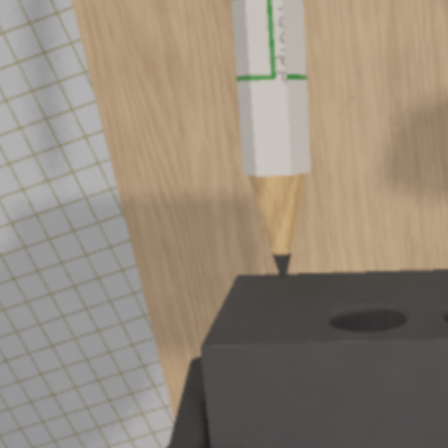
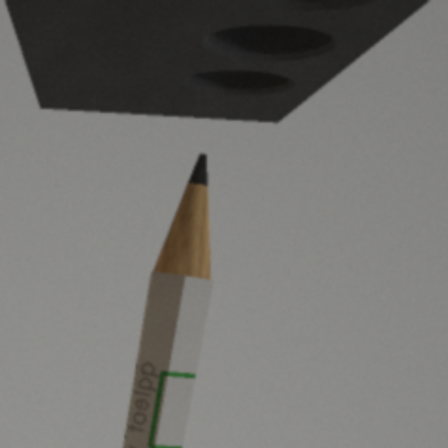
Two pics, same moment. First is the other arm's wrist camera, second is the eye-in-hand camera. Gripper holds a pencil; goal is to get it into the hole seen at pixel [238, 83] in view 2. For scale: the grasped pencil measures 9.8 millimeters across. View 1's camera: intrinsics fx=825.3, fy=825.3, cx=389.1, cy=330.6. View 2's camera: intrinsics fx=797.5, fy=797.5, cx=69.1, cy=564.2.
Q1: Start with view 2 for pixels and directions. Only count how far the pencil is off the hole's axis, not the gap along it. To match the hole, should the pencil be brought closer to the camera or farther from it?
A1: Closer
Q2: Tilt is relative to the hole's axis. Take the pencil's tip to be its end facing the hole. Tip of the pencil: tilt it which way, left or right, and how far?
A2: 4° to the left
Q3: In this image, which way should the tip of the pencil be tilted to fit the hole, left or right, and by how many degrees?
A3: Left, 4 degrees
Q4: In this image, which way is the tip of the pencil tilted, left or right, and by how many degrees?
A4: Right, 4 degrees
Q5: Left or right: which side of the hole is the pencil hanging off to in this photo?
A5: left
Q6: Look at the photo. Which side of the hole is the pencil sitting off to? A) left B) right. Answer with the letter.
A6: A
